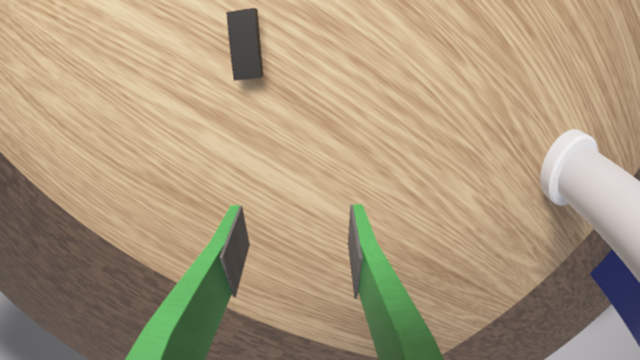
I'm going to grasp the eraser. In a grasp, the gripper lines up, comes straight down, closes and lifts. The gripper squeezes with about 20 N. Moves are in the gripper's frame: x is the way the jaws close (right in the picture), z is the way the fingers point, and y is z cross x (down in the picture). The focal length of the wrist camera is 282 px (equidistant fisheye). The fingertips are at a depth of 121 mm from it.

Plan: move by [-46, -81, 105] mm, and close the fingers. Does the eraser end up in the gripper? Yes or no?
No

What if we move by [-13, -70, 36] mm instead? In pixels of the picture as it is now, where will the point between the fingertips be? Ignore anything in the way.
[268, 51]

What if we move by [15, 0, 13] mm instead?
[329, 208]

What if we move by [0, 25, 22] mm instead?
[301, 236]

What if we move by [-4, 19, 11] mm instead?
[292, 241]

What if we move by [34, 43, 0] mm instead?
[365, 287]

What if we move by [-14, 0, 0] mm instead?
[265, 225]

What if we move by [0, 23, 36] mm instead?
[302, 219]

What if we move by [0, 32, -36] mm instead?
[297, 337]
